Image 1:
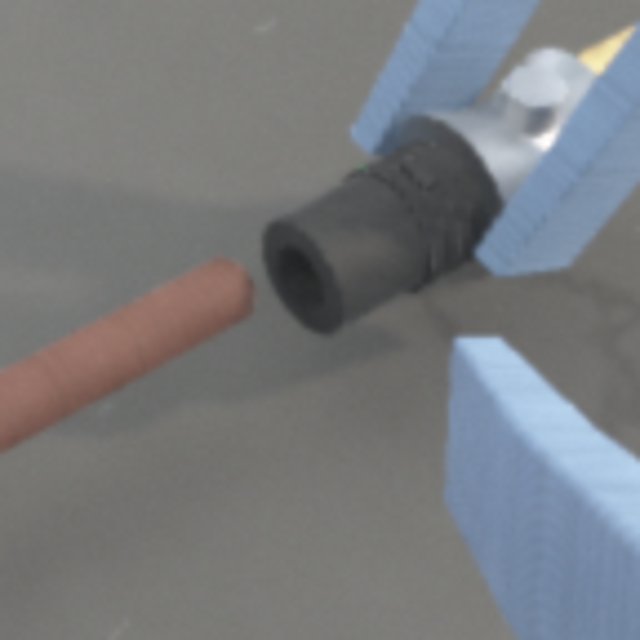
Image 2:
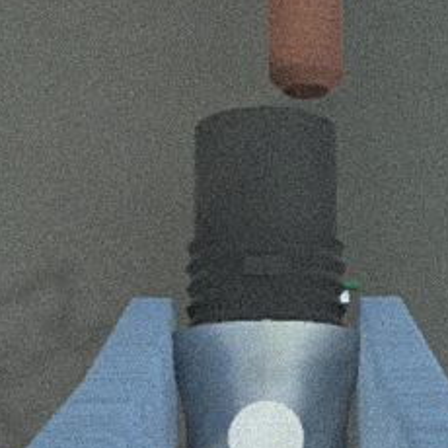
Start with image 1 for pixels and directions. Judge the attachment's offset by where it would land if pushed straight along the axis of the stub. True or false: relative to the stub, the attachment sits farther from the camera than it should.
False
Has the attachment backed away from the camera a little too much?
No
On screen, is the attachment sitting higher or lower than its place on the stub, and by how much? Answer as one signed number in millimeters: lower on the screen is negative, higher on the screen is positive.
-3.2 mm
